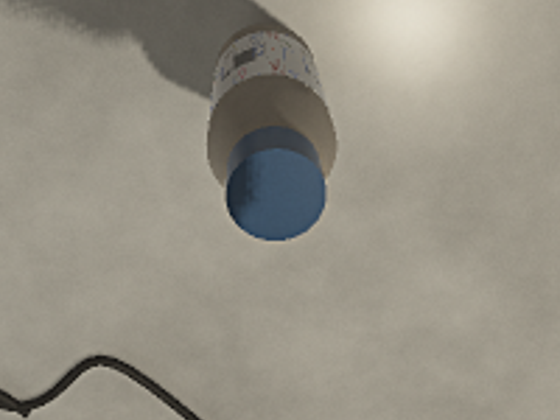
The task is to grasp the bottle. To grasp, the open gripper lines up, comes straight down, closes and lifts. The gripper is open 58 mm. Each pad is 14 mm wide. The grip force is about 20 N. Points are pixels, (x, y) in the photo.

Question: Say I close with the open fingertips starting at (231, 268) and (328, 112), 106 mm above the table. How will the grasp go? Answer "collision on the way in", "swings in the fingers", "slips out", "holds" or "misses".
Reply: holds
